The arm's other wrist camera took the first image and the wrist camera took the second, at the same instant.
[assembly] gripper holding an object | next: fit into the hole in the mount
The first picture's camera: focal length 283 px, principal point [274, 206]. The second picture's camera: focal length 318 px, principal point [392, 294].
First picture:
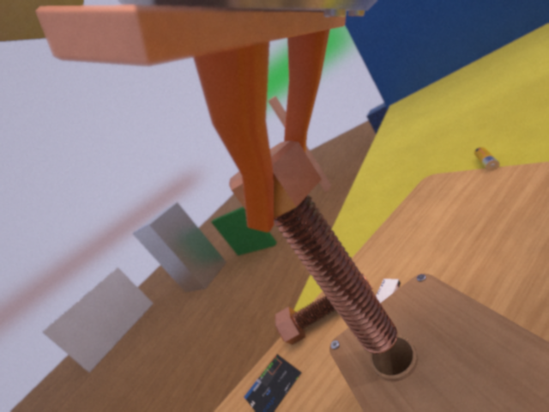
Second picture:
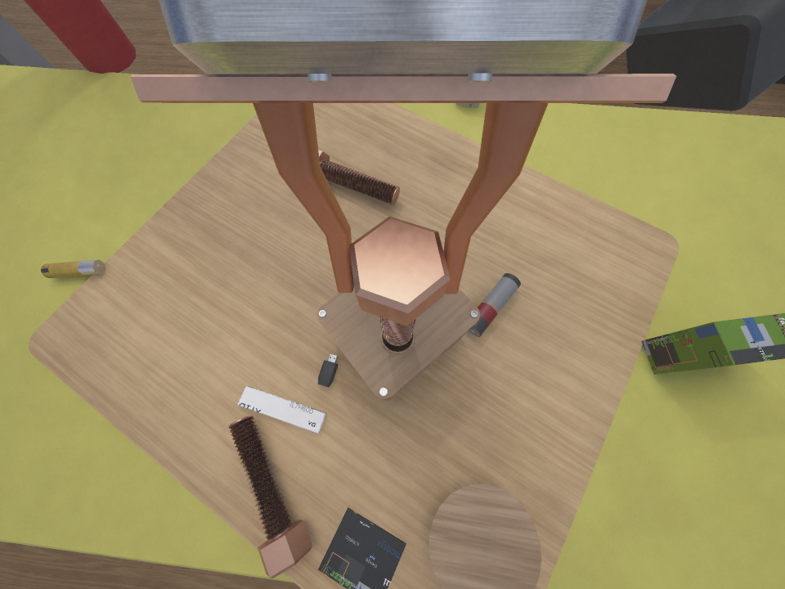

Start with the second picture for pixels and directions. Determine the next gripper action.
It's lined up and straight, so slide it straight in.
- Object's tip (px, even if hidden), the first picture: [379, 336]
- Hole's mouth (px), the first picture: [391, 355]
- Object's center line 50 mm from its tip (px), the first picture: [329, 264]
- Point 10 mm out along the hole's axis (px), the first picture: [383, 342]
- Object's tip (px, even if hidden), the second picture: [397, 331]
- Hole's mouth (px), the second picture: [397, 335]
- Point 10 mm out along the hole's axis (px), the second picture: [397, 332]
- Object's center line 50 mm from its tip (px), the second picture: [397, 309]
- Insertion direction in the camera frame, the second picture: [0.01, 0.33, 0.94]
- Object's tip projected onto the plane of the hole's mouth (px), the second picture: [397, 335]
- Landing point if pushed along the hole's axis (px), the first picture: [391, 355]
